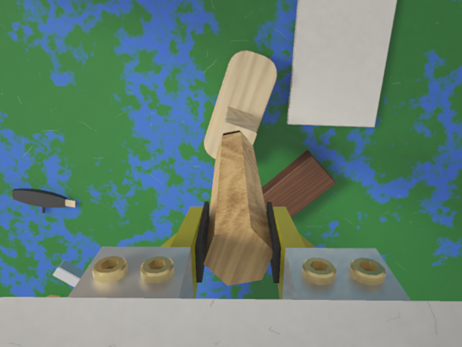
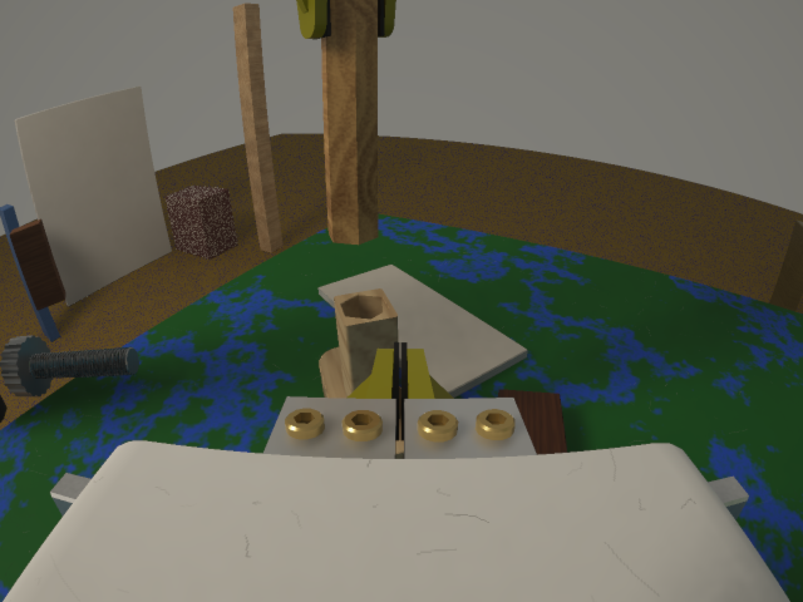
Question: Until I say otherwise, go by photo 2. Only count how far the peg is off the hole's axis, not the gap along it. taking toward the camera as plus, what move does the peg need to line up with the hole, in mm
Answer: +5 mm
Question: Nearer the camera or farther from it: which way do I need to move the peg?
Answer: Nearer the camera.
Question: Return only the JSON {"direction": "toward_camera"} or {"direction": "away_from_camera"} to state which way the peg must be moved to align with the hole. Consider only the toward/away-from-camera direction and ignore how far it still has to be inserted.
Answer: {"direction": "toward_camera"}
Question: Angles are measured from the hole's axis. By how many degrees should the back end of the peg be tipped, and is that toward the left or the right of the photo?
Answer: 2°, toward the left.
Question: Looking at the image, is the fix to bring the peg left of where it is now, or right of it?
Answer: The fix is to bring it right.
